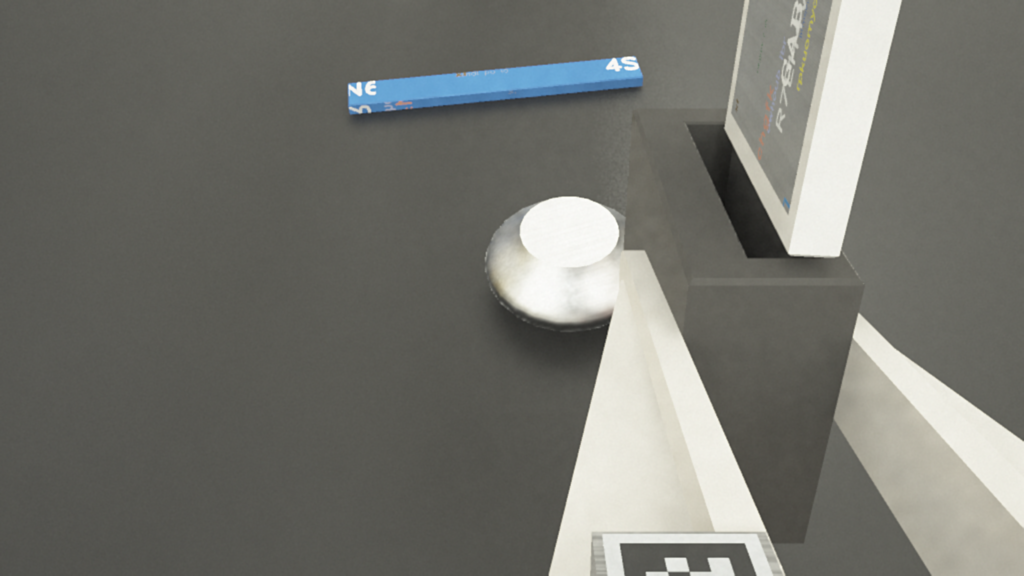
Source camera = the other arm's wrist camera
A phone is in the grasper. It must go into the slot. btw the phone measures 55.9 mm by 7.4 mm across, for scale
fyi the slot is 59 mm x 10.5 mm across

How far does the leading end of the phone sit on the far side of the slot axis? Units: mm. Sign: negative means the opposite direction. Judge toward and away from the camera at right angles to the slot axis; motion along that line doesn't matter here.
-5.4

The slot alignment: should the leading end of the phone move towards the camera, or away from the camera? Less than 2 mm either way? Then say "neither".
away

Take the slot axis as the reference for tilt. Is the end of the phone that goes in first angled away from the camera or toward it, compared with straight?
toward

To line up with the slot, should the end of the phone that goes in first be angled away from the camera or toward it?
away

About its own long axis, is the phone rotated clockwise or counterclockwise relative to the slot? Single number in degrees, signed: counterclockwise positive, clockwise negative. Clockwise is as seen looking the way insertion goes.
-2

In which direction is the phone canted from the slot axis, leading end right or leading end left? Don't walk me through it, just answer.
left

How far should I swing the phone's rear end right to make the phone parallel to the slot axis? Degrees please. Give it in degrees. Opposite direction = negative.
-2
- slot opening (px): [741, 178]
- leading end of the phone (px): [771, 185]
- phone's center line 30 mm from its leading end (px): [805, 8]
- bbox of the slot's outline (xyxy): [686, 122, 816, 256]
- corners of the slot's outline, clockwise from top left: [686, 122], [735, 122], [816, 256], [748, 256]
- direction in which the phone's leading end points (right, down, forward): [-0.04, 0.87, 0.49]
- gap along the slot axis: 1.7 mm
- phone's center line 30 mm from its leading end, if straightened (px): [800, 9]
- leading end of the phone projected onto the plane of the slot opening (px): [770, 194]
